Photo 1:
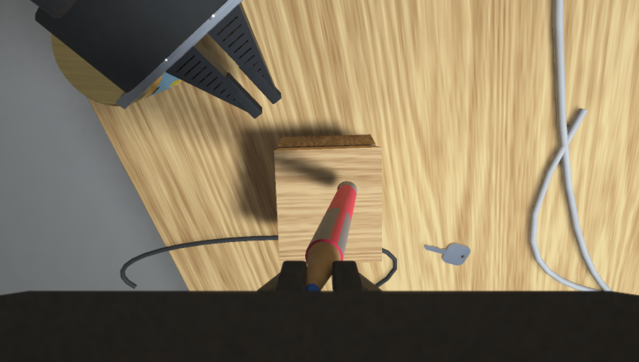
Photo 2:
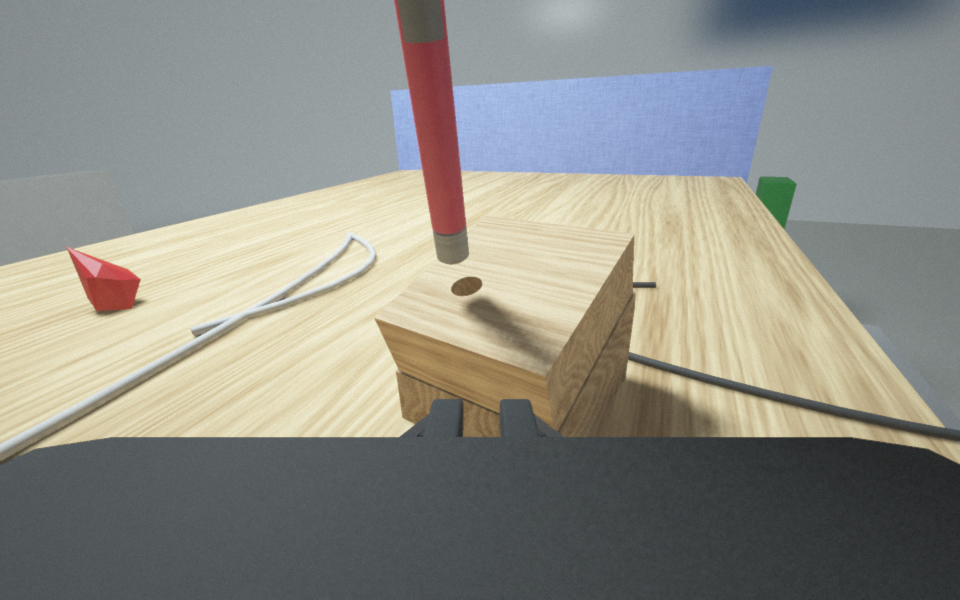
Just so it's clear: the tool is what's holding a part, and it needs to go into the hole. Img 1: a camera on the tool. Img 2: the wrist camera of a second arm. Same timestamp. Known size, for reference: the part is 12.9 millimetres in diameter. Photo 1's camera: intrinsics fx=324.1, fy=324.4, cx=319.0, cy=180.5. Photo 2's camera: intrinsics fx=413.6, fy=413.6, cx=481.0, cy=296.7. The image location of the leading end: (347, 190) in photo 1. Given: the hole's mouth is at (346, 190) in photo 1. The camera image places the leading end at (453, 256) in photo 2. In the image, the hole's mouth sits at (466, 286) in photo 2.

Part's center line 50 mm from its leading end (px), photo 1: (341, 208)
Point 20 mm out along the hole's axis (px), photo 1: (348, 195)
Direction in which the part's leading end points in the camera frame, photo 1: [0.15, -0.16, 0.97]
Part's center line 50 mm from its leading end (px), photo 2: (436, 126)
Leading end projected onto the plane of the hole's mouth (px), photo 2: (462, 290)
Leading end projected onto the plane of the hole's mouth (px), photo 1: (345, 186)
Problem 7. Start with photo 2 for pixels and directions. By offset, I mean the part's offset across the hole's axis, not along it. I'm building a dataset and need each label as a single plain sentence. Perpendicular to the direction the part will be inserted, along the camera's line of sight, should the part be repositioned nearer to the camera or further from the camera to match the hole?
It should be repositioned further from the camera.
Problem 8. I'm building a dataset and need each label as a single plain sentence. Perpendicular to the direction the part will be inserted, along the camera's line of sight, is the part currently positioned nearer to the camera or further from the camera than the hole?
It is positioned nearer to the camera.
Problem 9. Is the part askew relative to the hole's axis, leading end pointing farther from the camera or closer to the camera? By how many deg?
Farther, 5.9°
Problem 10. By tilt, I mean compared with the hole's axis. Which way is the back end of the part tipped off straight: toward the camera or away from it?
The back end is tipped toward the camera.
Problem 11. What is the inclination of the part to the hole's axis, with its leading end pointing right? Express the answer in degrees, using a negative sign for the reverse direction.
-6.7
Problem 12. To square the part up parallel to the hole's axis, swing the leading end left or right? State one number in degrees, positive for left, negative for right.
-6.7
